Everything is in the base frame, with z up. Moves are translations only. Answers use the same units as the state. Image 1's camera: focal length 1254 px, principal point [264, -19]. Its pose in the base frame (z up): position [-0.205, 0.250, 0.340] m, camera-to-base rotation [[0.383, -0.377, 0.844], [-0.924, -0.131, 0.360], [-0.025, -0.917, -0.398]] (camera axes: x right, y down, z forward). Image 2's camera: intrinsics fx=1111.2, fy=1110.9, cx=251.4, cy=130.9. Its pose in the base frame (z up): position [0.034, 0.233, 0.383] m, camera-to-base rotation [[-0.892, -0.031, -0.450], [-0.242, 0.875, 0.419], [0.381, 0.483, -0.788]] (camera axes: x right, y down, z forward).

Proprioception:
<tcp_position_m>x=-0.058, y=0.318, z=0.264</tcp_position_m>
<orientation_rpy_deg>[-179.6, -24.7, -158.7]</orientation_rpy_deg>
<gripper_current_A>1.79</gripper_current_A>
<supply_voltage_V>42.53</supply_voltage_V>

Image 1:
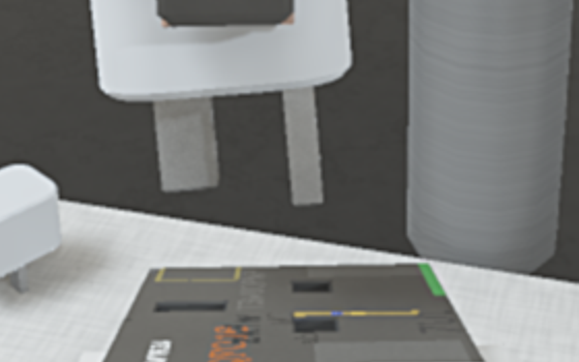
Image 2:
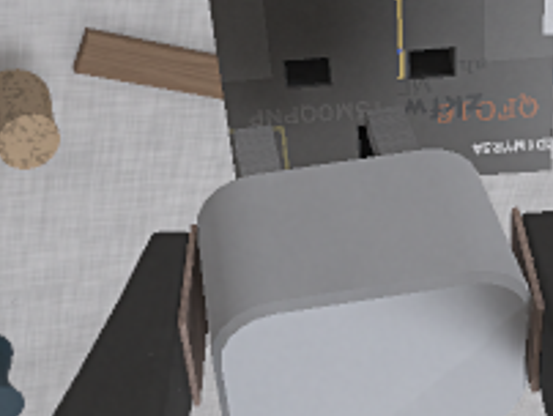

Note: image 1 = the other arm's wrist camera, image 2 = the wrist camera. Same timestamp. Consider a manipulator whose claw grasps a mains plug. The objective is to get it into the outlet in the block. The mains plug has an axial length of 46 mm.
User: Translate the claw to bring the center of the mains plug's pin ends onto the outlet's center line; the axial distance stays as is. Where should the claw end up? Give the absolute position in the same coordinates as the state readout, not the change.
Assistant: x=-0.066, y=0.314, z=0.268
